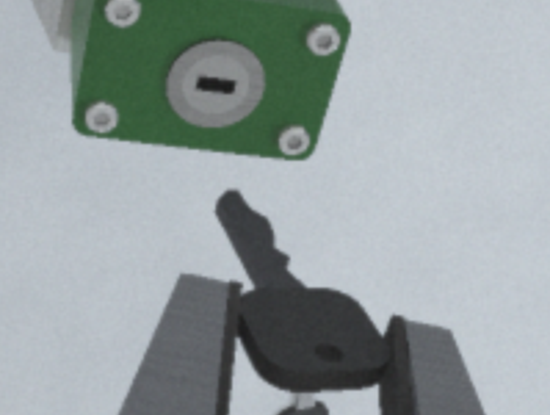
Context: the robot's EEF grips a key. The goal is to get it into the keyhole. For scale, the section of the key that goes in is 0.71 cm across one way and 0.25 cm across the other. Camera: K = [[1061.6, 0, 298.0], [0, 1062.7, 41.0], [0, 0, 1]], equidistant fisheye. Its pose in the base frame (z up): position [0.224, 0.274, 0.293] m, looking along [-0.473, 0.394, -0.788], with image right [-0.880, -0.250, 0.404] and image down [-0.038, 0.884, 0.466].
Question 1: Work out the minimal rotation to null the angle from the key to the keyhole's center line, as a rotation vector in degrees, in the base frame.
[-4, 8, 1]
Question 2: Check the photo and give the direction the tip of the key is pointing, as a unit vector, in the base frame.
[-0.09, 0.07, -0.99]
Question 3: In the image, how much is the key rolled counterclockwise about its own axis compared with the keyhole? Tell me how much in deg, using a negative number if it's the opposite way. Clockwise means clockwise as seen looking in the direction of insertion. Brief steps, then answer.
Across its tip, its midline runs from (225, 196) to (237, 196)
Matched to the keyhole, that would run from (225, 196) to (237, 196)
So it's rolled about 0°
So: 0
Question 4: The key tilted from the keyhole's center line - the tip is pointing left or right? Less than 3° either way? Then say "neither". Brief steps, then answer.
Tip at (231, 196)
30 mm back along its center line: (292, 305)
If it were straight, that would be at (262, 315)
The difference has a component of 31.4 px right
At about 7.05 px/mm, that's 31.4 / 7.05 = 4.5 mm
Its rear end leans asin(4.5 / 30) = 9° that way, so its tip points left
So: Left
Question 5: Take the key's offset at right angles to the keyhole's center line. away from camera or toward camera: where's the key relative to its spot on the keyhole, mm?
toward camera, 1.1 mm
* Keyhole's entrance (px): (215, 85)
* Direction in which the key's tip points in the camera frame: [-0.34, -0.40, 0.85]
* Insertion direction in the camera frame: [-0.20, -0.45, 0.87]
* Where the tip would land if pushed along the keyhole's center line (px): (202, 83)
